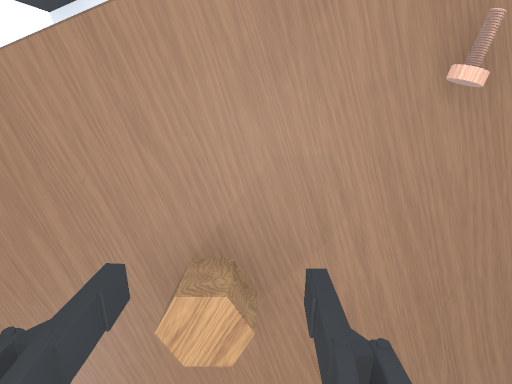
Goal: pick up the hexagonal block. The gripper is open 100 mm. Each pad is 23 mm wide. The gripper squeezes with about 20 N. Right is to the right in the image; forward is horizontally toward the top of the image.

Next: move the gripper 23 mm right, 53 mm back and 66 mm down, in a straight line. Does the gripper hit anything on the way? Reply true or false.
true

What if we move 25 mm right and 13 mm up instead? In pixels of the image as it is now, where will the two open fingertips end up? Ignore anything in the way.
(164, 297) and (356, 302)

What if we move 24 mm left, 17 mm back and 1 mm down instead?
(92, 304) and (261, 309)

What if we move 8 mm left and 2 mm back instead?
(114, 283) and (289, 288)
